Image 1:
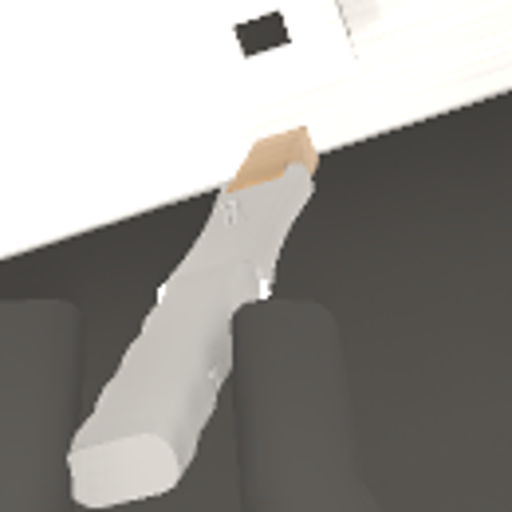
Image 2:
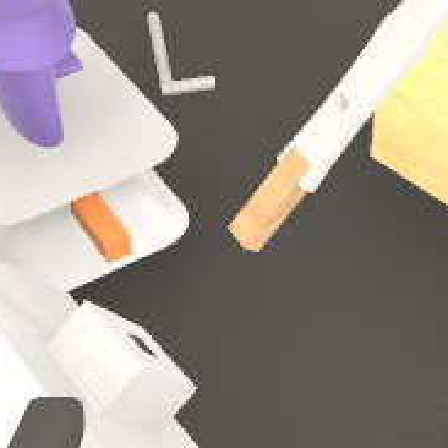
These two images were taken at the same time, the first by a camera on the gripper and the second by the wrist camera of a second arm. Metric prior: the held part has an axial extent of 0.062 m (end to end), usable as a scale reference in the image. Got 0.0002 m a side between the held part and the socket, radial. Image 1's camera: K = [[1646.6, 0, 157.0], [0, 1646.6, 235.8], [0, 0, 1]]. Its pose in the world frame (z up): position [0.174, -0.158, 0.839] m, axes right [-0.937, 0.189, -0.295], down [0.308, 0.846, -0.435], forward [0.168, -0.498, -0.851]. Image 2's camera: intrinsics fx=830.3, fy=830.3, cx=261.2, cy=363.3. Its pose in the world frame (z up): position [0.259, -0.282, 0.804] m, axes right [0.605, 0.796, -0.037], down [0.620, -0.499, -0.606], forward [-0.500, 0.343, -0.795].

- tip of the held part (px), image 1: (287, 150)
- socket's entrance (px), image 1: (262, 34)
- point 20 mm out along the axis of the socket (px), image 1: (275, 120)
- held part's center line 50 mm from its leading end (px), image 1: (169, 377)
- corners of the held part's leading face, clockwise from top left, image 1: (256, 139), (306, 124), (318, 160), (269, 175)
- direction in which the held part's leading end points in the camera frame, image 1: [0.21, -0.31, 0.93]
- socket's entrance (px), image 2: (142, 345)
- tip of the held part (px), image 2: (242, 240)
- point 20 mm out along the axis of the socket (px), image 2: (230, 241)
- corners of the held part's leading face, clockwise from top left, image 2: (227, 227), (241, 232), (258, 252), (244, 248)
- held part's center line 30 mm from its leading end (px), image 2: (377, 70)
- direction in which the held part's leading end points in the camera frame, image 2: [-0.60, 0.69, 0.40]
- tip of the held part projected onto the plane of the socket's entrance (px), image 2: (151, 348)
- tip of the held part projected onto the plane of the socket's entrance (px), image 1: (272, 55)
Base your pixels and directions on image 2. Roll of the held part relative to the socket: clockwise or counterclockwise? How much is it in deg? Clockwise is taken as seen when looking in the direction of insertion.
counterclockwise, 1°
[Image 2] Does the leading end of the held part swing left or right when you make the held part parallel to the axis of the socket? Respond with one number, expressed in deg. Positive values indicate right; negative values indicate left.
-2
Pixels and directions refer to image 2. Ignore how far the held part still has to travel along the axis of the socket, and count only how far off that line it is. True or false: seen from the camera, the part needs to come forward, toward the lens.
True
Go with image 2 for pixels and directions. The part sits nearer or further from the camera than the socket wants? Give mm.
Further, 2.1 mm.
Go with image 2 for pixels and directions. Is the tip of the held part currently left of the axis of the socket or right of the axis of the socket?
right
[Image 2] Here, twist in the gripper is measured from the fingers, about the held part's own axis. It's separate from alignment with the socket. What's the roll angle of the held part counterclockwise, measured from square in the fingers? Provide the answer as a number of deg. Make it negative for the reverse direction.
21
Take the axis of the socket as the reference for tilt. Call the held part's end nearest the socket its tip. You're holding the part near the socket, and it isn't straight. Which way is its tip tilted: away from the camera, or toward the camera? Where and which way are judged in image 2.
away
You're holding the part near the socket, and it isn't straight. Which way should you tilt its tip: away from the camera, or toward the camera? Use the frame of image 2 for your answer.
toward
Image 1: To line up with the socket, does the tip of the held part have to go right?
no
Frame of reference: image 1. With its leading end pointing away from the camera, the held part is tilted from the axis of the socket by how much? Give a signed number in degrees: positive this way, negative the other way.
12
